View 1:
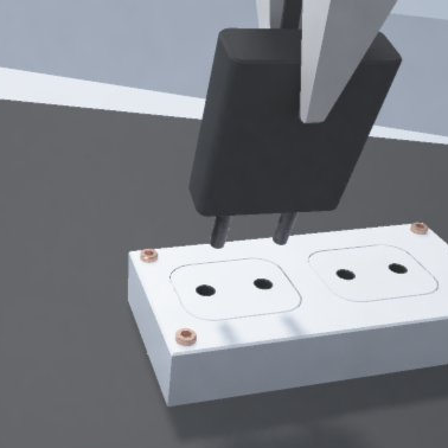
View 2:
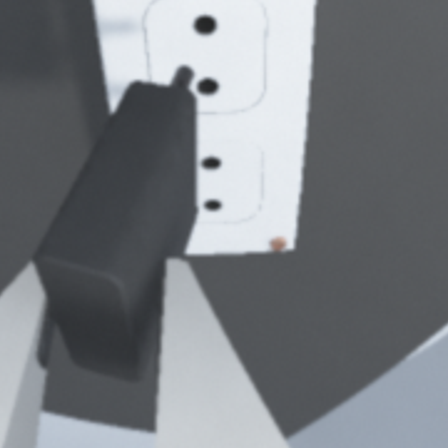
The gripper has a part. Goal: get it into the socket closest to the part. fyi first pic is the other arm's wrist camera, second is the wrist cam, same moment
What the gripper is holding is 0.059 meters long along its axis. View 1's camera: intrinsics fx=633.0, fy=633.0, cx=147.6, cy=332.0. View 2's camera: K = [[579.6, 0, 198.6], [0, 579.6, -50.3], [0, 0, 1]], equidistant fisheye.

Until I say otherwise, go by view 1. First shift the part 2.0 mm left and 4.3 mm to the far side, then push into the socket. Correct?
No. Swing the part's back end 6.4° left and 12.1° to the far side, pivoting on its tip. Roll it 2.4° counterclockwise, as seen from its back end. Then make that move, and push it straight in.
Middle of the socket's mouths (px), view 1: (234, 287)
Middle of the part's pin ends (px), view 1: (248, 243)
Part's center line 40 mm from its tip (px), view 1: (287, 121)
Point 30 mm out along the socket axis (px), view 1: (248, 199)
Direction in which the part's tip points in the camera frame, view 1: [-0.11, 0.61, 0.79]
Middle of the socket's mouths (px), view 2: (206, 57)
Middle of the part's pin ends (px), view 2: (186, 104)
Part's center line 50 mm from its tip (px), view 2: (110, 288)
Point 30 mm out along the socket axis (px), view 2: (208, 137)
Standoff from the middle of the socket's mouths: 18.7 mm
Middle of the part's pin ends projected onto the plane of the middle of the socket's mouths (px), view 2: (187, 57)
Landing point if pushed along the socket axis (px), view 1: (239, 295)
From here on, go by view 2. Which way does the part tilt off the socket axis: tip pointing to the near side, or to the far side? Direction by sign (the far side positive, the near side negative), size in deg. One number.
-1.4
